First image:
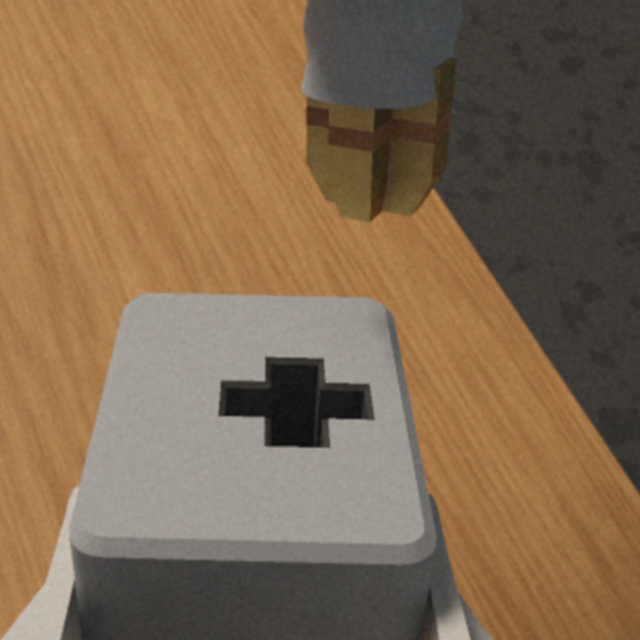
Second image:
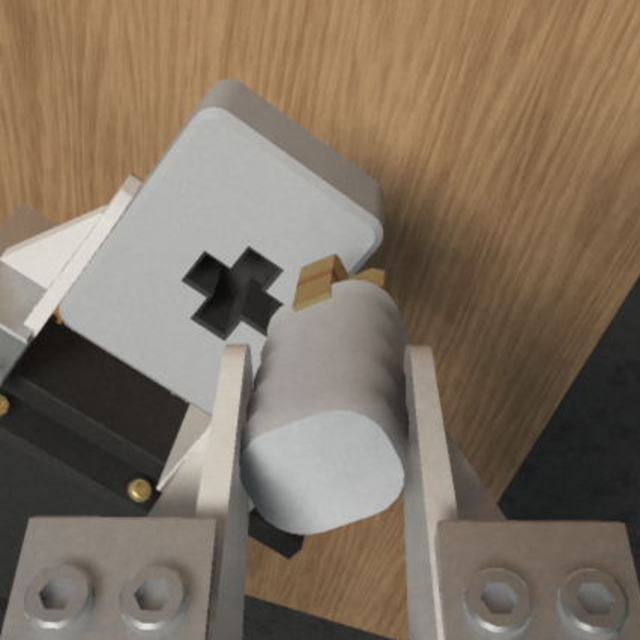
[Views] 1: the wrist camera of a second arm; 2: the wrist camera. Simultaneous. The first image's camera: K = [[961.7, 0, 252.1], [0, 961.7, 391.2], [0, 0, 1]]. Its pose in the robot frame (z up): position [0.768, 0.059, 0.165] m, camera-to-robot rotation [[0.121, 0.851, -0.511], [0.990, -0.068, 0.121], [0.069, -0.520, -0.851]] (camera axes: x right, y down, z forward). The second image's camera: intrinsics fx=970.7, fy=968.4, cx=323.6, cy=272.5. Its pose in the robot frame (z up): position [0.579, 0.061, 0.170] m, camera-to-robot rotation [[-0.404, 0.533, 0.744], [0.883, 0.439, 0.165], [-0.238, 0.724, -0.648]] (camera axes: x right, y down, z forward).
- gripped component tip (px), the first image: [373, 203]
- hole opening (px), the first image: [295, 399]
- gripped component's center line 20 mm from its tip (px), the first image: [381, 37]
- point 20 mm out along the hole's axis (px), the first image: [303, 246]
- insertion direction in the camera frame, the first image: [-0.02, 0.81, 0.58]
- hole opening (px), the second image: [236, 294]
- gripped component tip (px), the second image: [343, 292]
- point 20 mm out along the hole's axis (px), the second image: [218, 356]
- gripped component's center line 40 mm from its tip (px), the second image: [324, 442]
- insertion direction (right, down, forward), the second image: [0.06, -0.46, 0.89]
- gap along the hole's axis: 16.4 mm
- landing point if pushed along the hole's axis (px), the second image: [347, 245]
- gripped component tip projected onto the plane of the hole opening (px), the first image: [362, 316]
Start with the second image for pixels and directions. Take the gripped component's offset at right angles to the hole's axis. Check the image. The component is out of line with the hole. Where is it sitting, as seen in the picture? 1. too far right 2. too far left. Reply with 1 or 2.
1
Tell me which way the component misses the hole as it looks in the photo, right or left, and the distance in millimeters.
Right, 16.9 millimeters
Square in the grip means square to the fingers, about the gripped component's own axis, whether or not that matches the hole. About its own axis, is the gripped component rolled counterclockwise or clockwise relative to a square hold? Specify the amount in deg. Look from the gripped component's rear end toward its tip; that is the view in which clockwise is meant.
counterclockwise, 26°
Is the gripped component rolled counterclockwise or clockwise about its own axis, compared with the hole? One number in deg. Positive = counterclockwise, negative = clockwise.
-27
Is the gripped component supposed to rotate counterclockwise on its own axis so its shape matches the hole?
yes
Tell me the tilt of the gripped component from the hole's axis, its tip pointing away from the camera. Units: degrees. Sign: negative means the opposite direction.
3
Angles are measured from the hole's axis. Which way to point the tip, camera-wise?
Toward the camera.
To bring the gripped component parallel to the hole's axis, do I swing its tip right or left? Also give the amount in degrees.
left, 1°
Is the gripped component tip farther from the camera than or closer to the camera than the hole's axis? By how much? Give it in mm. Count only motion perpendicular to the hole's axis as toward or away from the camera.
closer, 13.4 mm
